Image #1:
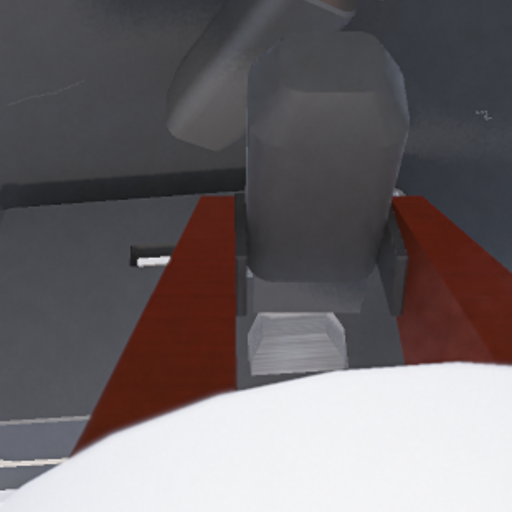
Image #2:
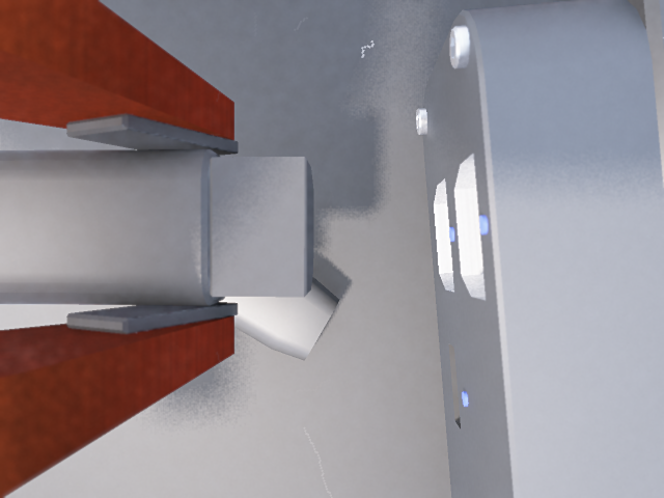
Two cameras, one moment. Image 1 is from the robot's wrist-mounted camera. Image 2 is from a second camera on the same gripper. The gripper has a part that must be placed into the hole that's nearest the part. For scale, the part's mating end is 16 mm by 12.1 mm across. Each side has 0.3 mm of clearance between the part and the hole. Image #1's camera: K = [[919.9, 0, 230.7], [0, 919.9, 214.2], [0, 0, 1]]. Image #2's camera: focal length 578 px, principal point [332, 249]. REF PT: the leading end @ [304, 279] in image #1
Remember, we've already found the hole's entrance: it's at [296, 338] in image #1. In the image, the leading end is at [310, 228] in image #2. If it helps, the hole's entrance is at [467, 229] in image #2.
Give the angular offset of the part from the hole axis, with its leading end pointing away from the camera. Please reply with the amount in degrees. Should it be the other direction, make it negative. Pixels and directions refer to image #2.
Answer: -1
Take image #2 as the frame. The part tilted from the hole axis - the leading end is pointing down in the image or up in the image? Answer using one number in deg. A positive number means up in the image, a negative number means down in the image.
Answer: -4
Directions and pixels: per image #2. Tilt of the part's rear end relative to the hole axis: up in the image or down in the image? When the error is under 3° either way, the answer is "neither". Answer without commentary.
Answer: Up
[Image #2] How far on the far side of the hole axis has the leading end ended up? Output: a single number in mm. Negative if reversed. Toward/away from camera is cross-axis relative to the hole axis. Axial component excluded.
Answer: 0
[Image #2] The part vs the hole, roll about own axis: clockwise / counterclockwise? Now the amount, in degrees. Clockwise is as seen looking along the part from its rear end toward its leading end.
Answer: Clockwise, 2°
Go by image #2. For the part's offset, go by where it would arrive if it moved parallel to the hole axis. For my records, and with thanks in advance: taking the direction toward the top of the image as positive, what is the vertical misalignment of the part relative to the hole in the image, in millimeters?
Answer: +2 mm
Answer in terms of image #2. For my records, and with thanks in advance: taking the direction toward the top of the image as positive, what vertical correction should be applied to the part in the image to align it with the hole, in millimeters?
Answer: -2 mm
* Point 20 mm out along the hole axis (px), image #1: [293, 278]
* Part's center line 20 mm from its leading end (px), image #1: [314, 202]
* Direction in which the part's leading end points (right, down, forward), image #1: [0.00, 0.58, 0.82]
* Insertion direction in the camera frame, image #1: [0.08, 0.57, 0.82]
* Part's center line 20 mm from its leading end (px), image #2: [151, 228]
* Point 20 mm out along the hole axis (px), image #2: [305, 242]
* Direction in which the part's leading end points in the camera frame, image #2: [1.00, 0.00, -0.04]
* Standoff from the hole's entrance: 19 mm
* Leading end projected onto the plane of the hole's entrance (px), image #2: [466, 216]
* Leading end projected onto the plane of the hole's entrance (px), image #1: [305, 336]
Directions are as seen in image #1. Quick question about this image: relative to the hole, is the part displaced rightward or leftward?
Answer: It's displaced rightward.
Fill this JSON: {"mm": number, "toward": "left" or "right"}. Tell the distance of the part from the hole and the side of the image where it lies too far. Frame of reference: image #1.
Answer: {"mm": 2, "toward": "right"}
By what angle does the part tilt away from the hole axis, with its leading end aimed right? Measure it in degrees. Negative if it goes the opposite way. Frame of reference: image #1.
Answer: -4
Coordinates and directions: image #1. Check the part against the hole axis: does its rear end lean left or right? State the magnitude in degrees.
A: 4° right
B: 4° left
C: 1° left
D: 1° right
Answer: A
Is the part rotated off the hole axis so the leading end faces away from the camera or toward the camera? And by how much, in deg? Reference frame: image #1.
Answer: Toward, 1°
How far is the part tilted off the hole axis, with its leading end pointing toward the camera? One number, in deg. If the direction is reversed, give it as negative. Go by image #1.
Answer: 1
